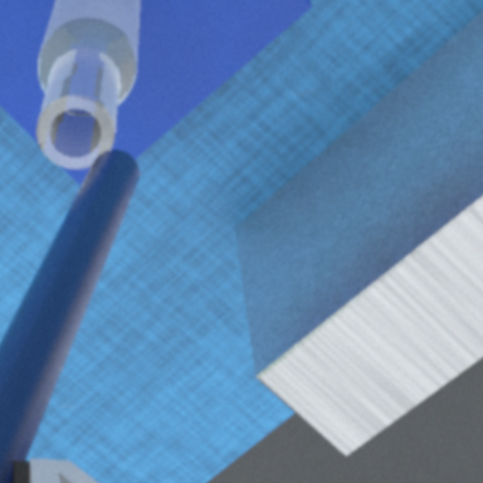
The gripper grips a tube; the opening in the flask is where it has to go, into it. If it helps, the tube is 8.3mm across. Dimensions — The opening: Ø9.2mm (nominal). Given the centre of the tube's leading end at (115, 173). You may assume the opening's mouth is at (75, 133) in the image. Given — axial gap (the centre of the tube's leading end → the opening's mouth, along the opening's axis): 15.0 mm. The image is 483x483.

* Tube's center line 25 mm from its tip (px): (89, 228)
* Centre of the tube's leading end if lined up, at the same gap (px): (70, 163)
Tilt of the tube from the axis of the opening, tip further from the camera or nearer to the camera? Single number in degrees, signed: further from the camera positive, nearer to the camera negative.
0.5
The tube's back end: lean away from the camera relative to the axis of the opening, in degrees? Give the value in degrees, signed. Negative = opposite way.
-0.5
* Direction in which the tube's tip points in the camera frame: [0.27, -0.44, 0.86]
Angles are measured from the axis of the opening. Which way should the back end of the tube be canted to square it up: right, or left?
It should be canted right.
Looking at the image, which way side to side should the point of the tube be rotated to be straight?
Left
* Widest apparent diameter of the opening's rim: 52 px
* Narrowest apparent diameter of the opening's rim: 49 px
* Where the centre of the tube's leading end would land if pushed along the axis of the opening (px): (117, 142)
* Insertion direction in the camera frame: [0.15, -0.46, 0.87]
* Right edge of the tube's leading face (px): (139, 176)
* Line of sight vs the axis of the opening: 19.4°
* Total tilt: 7.2°
